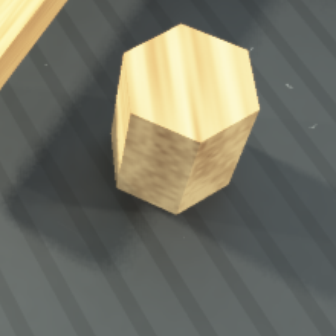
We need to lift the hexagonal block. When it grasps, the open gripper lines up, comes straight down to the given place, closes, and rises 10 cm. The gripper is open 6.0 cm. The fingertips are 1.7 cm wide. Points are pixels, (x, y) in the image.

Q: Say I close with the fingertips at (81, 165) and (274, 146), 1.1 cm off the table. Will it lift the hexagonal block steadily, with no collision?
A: Yes
